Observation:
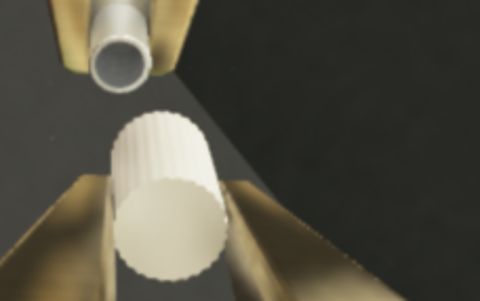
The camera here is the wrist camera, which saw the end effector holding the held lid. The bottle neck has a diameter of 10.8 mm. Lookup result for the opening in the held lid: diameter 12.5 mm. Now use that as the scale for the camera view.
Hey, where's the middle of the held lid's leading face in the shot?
(159, 157)
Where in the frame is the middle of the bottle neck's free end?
(119, 65)
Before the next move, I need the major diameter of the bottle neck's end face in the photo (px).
61
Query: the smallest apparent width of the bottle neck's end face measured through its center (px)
57
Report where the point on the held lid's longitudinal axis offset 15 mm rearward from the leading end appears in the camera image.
(164, 191)
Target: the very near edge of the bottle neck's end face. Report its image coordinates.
(117, 35)
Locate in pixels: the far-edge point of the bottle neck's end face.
(121, 93)
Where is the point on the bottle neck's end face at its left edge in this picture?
(89, 67)
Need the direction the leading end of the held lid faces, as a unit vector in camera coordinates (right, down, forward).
[0.05, -0.42, 0.90]
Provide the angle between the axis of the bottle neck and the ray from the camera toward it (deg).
22
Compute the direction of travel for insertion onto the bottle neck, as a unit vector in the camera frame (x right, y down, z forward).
[0.05, -0.52, 0.85]
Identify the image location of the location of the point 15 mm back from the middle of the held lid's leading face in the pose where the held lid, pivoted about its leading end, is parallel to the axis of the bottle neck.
(163, 200)
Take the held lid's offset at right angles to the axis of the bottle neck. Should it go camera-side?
Yes.
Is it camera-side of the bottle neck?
No.
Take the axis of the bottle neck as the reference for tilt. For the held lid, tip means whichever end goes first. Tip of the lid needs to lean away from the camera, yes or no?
No
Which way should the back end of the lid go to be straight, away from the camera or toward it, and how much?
Away from the camera, 6 degrees.
